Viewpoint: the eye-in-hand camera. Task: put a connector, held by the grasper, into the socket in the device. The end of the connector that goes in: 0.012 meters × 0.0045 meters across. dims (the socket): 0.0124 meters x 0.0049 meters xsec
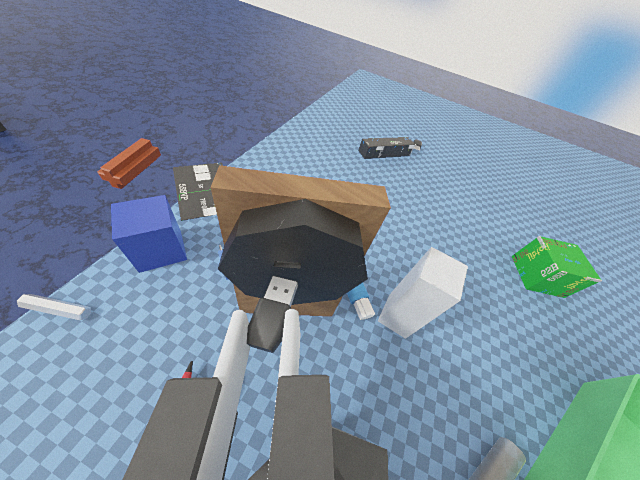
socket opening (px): (287, 264)
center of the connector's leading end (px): (285, 280)
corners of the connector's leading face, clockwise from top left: (272, 275), (297, 281), (298, 285), (274, 279)
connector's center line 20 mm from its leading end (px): (269, 322)
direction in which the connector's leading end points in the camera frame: [0.25, -0.80, 0.55]
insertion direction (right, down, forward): [-0.02, -0.78, 0.62]
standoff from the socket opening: 4.8 mm
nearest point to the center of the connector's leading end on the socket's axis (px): (286, 273)
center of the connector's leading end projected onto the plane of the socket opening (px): (286, 271)
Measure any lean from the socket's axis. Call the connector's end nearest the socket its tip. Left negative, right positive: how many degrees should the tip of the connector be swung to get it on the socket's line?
-15.2°
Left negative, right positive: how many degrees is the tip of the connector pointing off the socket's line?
15.2°
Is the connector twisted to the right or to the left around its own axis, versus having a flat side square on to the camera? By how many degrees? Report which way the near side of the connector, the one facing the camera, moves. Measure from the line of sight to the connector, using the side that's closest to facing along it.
15.2° left
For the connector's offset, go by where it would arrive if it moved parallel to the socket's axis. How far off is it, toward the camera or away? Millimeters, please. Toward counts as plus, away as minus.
-6.5 mm
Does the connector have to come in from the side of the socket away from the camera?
Yes
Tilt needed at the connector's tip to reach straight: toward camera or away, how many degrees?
Away, 6.3°
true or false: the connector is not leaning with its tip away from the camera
true
